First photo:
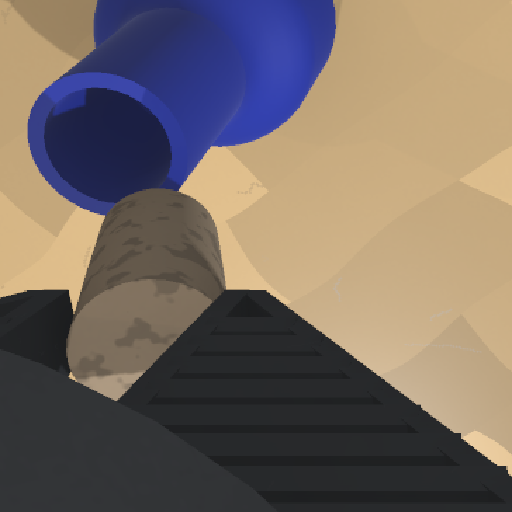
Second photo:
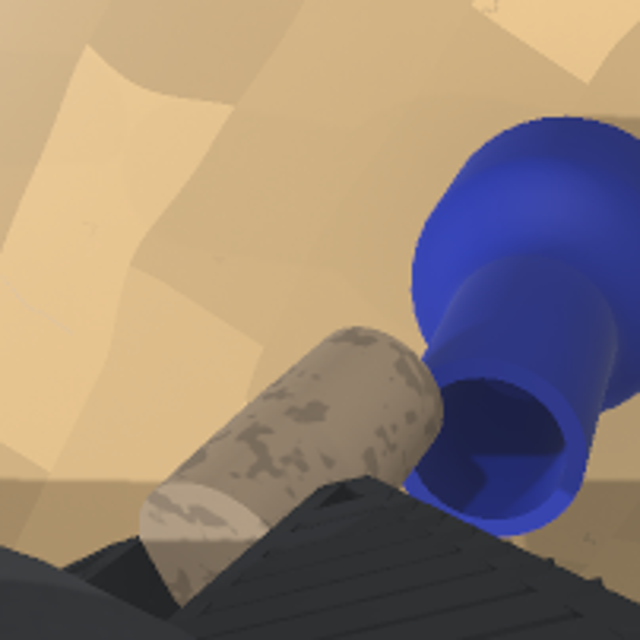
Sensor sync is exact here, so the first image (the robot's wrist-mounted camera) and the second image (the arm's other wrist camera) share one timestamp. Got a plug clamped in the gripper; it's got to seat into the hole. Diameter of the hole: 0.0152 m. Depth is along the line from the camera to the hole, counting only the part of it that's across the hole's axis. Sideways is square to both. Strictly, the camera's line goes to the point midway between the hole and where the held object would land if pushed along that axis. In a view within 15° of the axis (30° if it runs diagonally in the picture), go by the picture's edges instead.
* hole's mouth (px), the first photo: (107, 147)
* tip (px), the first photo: (159, 239)
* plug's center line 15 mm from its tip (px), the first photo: (155, 297)
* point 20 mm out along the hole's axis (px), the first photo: (36, 221)
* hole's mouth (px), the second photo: (487, 450)
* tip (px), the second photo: (376, 392)
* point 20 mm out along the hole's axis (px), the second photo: (444, 563)
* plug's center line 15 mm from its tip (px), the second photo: (291, 485)
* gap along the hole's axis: 0.0045 m
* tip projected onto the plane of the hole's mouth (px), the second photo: (388, 371)
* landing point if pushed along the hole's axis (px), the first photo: (171, 223)
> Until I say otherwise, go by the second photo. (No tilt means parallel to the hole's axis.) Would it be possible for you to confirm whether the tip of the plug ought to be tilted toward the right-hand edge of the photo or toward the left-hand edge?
It ought to be tilted toward the left-hand edge.
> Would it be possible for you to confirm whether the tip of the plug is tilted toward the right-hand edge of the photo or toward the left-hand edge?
It is tilted toward the right-hand edge.
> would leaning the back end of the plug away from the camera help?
no
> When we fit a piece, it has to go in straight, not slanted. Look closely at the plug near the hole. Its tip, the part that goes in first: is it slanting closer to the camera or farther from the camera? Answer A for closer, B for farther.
A
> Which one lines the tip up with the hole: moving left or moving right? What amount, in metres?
0.0115 m right
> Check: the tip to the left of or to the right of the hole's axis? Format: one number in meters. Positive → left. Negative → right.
0.0115
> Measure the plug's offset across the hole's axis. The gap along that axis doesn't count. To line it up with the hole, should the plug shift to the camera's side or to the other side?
the other side
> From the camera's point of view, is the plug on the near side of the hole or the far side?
The near side.
